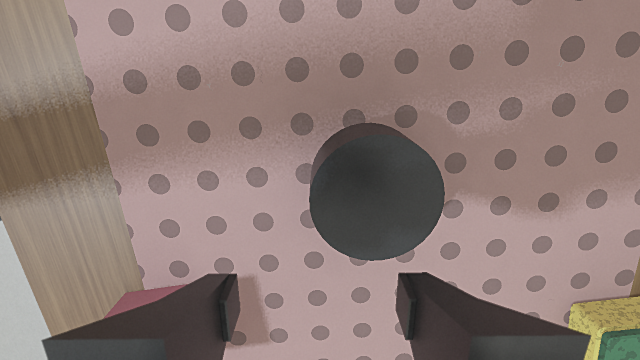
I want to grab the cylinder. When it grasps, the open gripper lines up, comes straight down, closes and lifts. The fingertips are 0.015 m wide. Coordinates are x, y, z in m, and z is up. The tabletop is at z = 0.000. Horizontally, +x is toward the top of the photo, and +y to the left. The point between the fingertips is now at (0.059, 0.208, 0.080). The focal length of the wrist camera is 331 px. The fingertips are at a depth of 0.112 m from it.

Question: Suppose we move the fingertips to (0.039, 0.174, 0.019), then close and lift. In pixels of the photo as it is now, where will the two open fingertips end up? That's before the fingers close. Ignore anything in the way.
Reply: (331, 250) and (431, 249)

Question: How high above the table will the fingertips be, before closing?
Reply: 0.019 m

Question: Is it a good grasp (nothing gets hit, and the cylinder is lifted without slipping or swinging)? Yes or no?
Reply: No
